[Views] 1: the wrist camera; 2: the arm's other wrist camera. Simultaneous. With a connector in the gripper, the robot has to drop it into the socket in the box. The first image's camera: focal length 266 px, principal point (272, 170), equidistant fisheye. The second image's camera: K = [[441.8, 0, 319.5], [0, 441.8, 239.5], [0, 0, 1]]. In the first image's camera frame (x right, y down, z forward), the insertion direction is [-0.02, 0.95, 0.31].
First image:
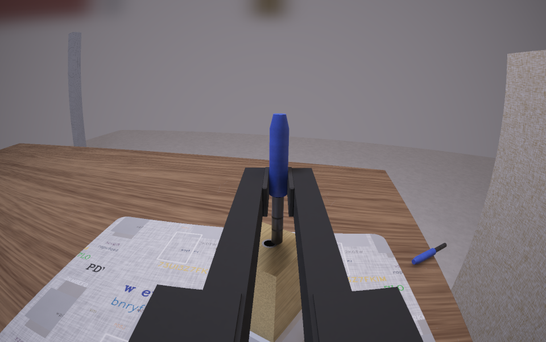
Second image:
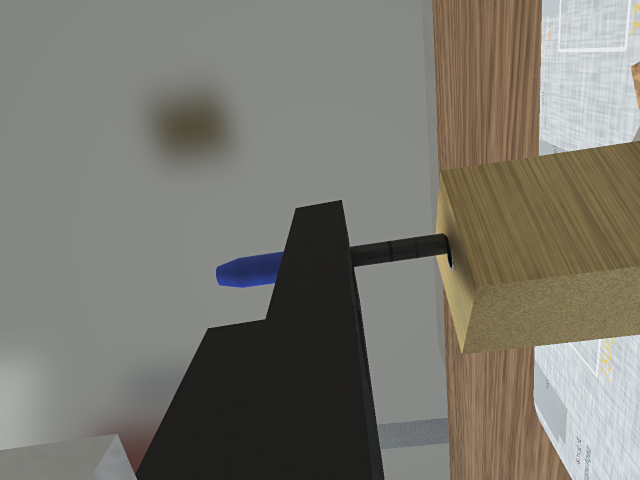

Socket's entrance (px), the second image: (449, 257)
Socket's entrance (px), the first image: (269, 243)
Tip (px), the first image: (276, 242)
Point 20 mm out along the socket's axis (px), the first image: (270, 212)
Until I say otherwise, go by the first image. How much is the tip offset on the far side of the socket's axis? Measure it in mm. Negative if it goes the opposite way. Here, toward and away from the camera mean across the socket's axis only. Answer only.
+1.0
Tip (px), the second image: (447, 243)
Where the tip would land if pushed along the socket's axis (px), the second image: (448, 243)
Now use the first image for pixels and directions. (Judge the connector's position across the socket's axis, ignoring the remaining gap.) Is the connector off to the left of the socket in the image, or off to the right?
It's off to the right.
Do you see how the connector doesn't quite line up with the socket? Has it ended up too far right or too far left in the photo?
It's ended up too far right.
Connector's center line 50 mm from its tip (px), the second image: (283, 266)
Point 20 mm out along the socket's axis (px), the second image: (382, 265)
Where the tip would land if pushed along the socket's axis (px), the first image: (276, 242)
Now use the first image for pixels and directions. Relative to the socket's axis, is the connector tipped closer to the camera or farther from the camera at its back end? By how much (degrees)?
Farther, 0.4 degrees
